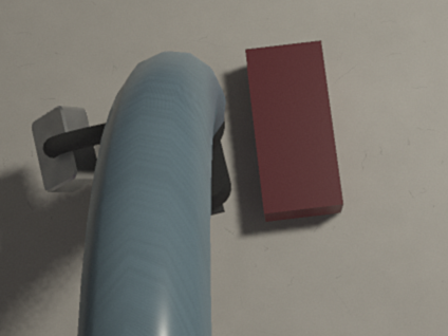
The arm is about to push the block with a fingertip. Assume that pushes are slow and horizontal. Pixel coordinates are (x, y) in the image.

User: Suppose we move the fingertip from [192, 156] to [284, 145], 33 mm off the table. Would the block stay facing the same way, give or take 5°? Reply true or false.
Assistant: false
